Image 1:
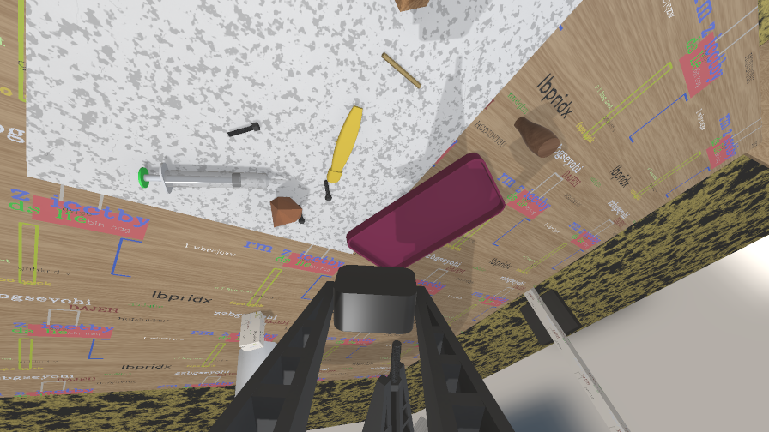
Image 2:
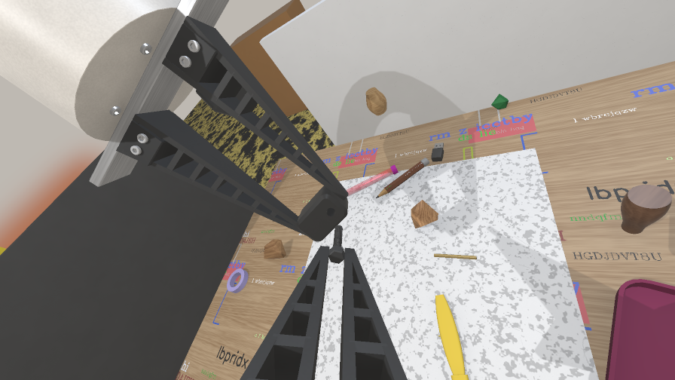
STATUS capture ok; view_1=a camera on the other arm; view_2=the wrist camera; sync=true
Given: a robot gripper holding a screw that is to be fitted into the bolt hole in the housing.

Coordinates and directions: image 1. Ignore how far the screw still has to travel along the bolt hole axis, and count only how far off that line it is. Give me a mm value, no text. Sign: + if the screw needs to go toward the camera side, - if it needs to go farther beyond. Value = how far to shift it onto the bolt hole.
4.6

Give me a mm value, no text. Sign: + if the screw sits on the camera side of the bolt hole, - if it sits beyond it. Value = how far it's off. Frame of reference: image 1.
-4.6

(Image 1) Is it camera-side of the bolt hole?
No.

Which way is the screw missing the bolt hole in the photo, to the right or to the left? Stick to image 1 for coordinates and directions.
It's missing it to the right.

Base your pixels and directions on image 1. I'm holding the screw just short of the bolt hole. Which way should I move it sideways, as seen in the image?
Left.

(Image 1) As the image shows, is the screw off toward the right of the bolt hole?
Yes
